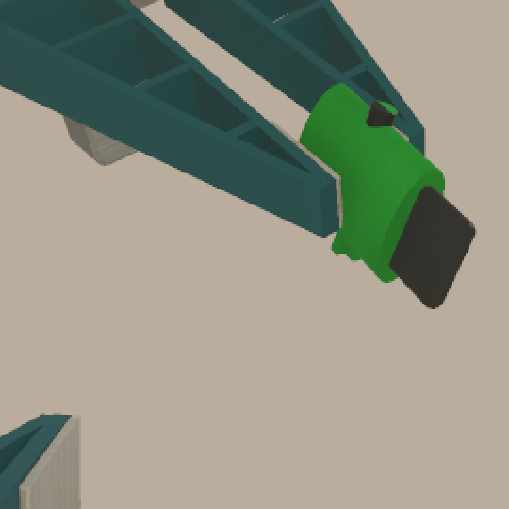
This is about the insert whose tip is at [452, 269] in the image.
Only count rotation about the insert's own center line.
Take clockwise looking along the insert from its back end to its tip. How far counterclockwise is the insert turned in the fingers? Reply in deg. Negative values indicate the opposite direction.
25
